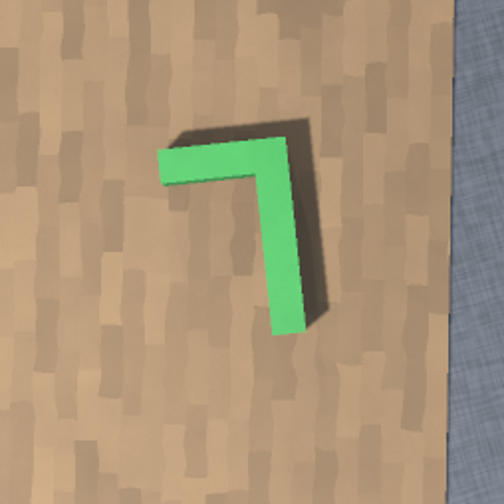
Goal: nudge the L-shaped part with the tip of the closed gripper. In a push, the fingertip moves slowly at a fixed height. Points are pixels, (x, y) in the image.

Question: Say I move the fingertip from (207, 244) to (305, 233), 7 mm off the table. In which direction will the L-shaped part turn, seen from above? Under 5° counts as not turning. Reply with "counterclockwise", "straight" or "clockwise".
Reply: counterclockwise
